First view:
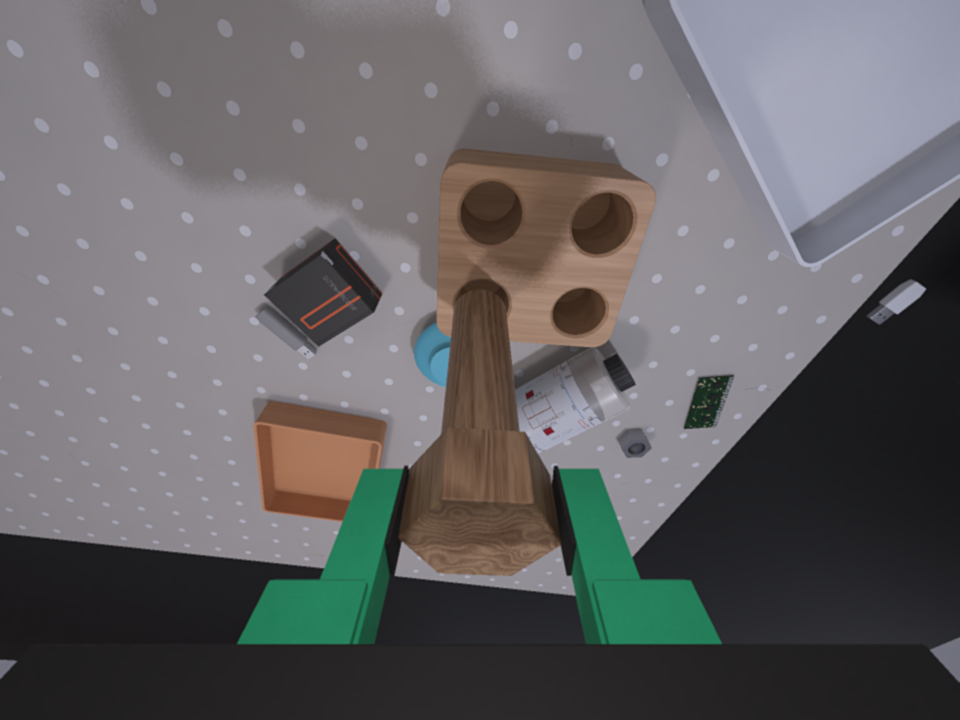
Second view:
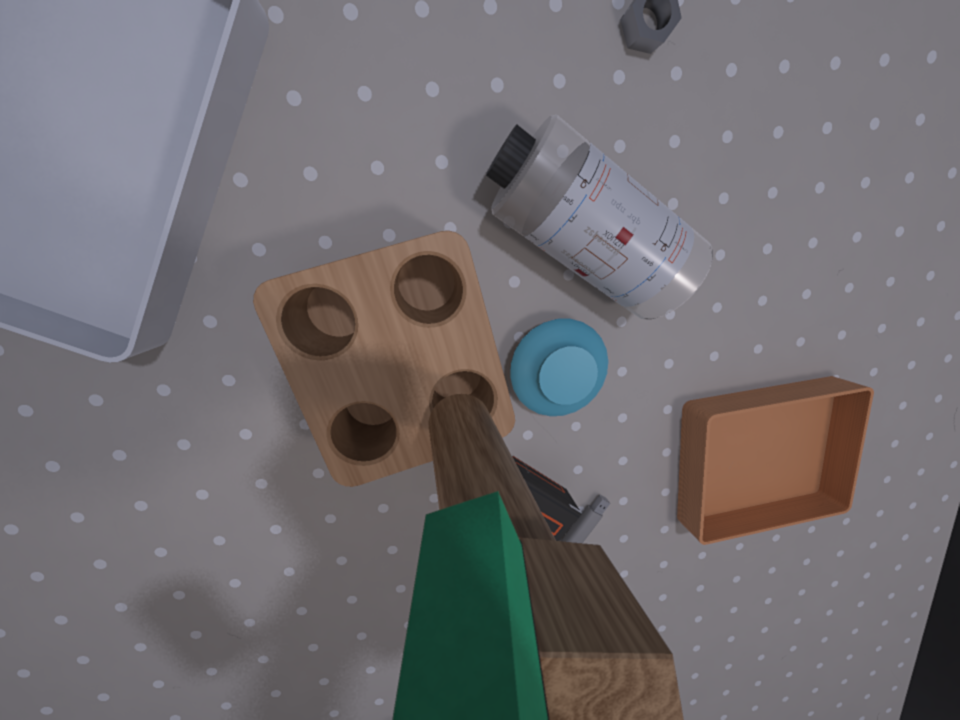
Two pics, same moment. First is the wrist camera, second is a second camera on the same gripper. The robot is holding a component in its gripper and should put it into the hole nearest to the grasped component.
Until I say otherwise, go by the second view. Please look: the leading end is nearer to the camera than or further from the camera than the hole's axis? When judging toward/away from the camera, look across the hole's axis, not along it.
further
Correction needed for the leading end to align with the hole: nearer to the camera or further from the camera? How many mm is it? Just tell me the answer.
nearer, 2.1 mm
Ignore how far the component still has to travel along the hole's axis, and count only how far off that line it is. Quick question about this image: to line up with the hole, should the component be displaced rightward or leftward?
It should be displaced rightward.
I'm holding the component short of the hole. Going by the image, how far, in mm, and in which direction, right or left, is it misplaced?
5.1 mm, left
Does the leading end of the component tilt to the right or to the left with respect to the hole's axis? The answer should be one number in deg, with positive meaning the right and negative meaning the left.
-1
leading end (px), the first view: (479, 313)
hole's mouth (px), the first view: (482, 306)
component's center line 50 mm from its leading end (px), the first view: (480, 366)
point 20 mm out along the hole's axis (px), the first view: (482, 322)
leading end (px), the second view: (459, 422)
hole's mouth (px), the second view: (463, 402)
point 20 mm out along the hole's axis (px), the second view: (468, 417)
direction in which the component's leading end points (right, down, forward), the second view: [-0.19, -0.26, 0.95]
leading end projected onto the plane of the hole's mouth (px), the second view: (455, 408)
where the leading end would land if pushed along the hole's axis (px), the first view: (479, 298)
